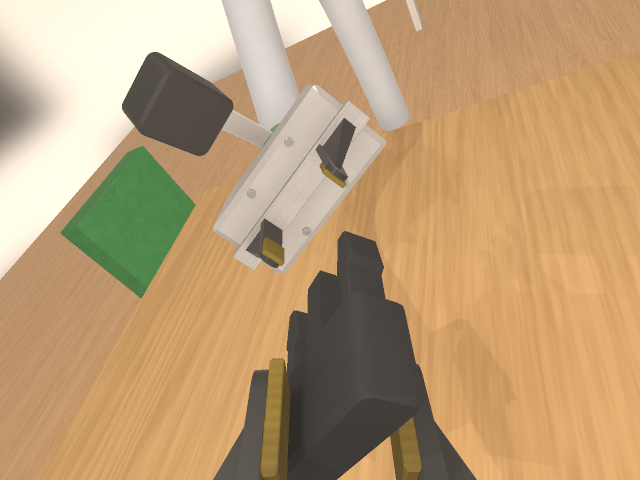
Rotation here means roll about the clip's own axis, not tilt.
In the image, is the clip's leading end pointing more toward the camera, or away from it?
away

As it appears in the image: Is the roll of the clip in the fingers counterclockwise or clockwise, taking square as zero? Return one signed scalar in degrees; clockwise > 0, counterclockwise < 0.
27

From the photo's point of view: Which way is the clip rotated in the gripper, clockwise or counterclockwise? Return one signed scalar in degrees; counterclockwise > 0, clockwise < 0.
-27
